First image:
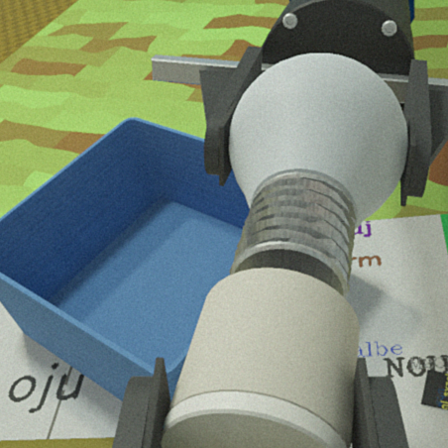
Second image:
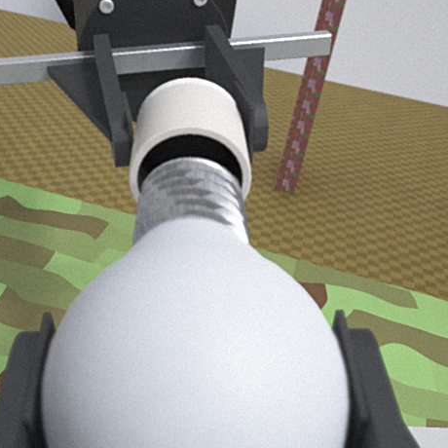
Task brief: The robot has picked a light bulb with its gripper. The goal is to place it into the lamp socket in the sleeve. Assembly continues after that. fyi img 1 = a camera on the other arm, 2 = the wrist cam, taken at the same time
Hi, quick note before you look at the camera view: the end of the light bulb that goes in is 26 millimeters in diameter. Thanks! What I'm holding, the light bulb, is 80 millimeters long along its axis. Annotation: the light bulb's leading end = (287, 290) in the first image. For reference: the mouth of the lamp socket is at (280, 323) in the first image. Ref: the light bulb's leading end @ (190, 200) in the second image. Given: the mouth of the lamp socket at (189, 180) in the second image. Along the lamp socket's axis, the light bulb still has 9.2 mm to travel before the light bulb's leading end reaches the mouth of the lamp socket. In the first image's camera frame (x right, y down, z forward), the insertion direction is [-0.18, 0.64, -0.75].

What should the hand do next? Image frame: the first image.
It's lined up and straight, so push it straight in.
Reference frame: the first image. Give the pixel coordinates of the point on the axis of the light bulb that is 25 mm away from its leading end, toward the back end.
(302, 215)
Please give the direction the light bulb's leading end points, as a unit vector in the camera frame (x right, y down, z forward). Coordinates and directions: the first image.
[-0.18, 0.64, -0.75]
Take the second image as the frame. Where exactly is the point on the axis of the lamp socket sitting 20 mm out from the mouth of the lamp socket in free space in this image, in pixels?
(190, 226)
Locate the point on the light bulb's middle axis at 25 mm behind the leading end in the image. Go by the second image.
(191, 267)
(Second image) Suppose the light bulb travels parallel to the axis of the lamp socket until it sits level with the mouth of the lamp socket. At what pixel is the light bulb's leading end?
(189, 180)
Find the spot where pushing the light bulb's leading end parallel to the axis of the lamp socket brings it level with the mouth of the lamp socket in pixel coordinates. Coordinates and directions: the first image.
(280, 323)
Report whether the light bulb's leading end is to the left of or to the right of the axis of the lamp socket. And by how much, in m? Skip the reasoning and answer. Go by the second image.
0.000 m
